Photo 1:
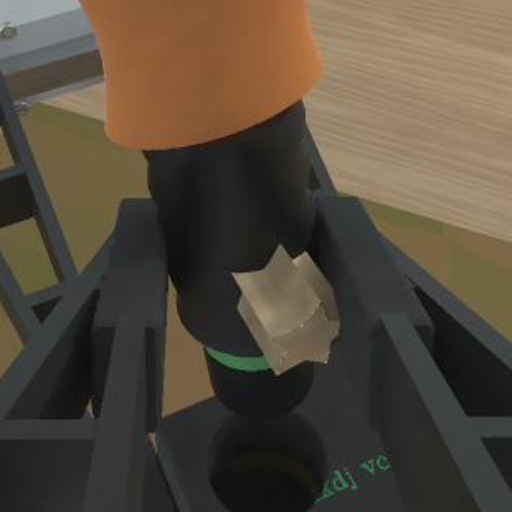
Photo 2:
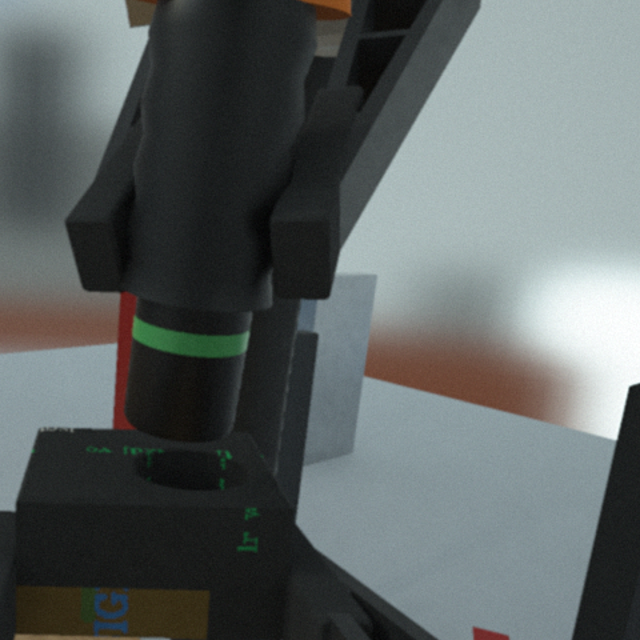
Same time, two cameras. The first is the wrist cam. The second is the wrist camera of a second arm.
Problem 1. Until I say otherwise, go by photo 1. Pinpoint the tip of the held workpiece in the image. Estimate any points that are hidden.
(262, 373)
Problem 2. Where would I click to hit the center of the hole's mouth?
(265, 461)
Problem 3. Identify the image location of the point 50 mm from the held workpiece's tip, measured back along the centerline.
(221, 125)
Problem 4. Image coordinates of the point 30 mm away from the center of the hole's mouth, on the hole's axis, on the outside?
(266, 343)
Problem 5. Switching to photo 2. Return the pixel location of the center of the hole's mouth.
(190, 467)
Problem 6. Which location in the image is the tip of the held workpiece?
(177, 421)
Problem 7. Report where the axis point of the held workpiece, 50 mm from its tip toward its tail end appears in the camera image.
(230, 49)
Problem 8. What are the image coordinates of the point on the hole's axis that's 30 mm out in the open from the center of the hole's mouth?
(201, 278)
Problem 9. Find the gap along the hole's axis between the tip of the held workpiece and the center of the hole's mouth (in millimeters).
9.9 mm
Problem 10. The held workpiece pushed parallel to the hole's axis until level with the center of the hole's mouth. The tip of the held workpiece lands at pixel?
(174, 485)
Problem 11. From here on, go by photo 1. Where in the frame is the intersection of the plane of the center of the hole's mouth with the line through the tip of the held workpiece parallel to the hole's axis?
(262, 409)
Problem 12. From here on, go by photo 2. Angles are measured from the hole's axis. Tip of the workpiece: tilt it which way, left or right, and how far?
5° to the right
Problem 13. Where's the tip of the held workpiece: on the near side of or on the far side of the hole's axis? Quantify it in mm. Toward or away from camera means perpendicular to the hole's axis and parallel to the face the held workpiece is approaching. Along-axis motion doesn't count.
Near side, 8.0 mm
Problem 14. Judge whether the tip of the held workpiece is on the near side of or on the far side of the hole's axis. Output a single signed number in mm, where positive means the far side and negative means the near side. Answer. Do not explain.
-8.0
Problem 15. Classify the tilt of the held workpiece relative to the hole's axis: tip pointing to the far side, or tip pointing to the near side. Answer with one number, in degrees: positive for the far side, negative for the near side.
+4
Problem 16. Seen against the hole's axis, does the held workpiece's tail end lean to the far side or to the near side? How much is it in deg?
Near side, 4°
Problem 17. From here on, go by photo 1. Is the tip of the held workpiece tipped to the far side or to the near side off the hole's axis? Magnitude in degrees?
Near side, 2°
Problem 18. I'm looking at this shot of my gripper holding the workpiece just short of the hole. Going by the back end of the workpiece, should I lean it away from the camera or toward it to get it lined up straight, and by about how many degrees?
Toward the camera, 2°
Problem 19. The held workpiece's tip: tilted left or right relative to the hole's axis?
Right
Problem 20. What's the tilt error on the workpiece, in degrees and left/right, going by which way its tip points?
6° right
